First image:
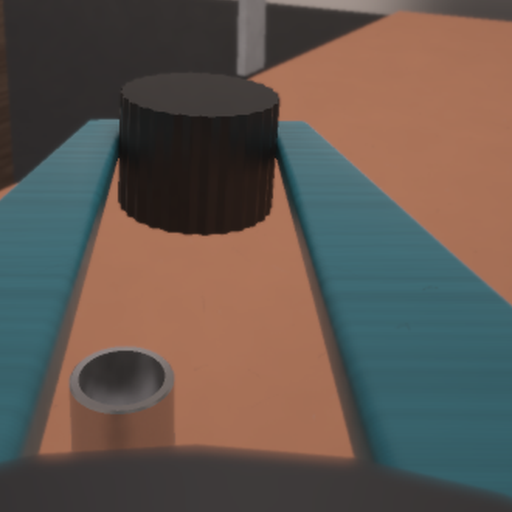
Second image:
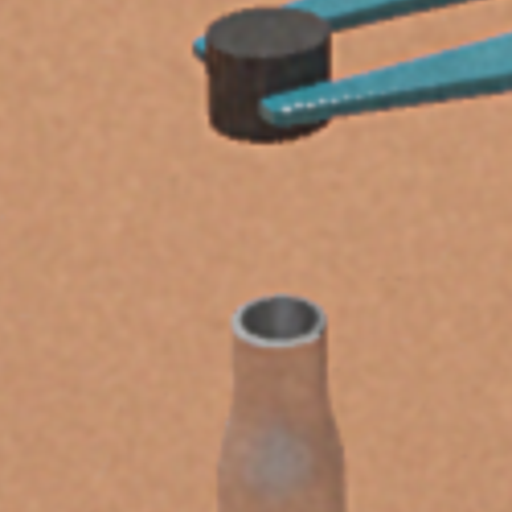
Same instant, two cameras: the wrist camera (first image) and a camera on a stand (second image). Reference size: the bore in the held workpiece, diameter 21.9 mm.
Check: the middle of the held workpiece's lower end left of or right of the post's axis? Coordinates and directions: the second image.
Left

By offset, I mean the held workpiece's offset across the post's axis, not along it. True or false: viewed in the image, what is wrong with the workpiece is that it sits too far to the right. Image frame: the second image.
False

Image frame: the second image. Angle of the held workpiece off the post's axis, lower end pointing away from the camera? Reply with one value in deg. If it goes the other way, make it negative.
-2

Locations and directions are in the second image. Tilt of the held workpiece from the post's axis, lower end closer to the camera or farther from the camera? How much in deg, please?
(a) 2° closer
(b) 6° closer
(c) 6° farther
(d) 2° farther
a

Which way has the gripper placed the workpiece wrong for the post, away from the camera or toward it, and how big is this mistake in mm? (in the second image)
Away from the camera, 15.9 mm.

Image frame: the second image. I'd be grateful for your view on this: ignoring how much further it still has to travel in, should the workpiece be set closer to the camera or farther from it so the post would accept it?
closer

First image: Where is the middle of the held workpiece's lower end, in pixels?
[194, 200]

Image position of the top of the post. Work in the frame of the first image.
[121, 376]

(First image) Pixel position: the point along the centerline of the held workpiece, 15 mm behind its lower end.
[198, 122]

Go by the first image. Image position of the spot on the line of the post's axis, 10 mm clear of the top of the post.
[120, 333]

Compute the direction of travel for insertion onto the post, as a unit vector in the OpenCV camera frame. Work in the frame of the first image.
[0.00, 0.97, 0.26]

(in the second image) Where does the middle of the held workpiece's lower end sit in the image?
[270, 116]

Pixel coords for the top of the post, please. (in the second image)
[279, 318]

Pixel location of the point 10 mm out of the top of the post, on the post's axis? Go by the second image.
[279, 279]

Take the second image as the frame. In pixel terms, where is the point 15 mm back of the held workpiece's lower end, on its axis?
[268, 53]

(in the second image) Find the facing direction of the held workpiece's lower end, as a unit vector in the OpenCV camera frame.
[0.02, 0.95, 0.31]

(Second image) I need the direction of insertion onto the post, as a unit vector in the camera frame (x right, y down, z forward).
[-0.01, 0.94, 0.34]

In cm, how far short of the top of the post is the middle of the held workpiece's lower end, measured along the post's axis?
4.16 cm

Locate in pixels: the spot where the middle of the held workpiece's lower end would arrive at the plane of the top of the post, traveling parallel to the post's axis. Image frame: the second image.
[273, 280]

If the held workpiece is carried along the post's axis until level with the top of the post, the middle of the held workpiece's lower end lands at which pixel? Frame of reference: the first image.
[194, 397]
